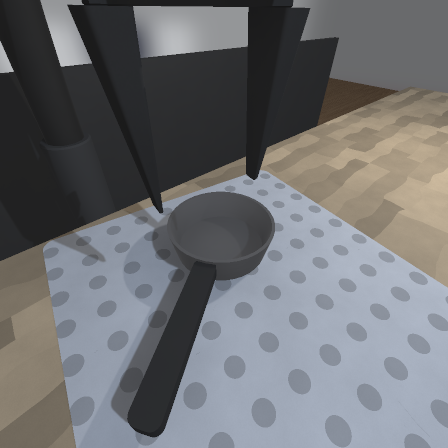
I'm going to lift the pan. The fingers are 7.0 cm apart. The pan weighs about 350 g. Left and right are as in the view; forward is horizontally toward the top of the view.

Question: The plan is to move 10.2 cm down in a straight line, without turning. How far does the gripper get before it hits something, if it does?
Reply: About 8.8 cm
